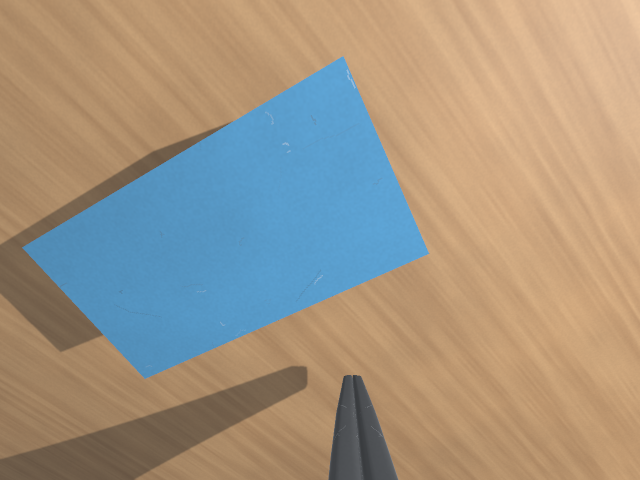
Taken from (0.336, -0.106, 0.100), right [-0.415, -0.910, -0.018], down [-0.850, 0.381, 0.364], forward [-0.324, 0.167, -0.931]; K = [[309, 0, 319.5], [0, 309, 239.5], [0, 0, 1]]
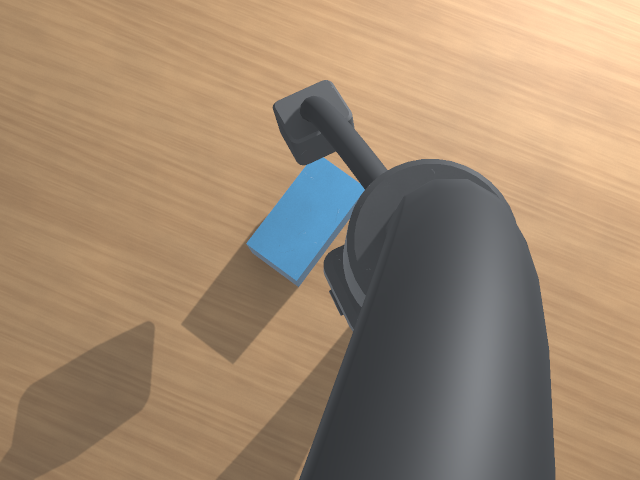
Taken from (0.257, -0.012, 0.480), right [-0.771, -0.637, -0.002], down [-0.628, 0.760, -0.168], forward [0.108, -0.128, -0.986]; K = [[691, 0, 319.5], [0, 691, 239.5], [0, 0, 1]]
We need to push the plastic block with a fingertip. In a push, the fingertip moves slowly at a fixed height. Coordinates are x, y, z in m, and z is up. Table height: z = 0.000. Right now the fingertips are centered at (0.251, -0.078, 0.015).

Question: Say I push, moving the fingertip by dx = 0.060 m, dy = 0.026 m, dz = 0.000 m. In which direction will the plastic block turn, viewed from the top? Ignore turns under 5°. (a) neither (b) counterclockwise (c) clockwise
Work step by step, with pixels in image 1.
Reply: The push goes from (351, 385) to (199, 275).
In image 1, it goes mostly left.
The center of mass is at (246, 221). Projected to the push's height, it's at (251, 215).
The push's line passes below the center of mass.
Pushing left, below the center of mass, turns it clockwise.
Answer: c
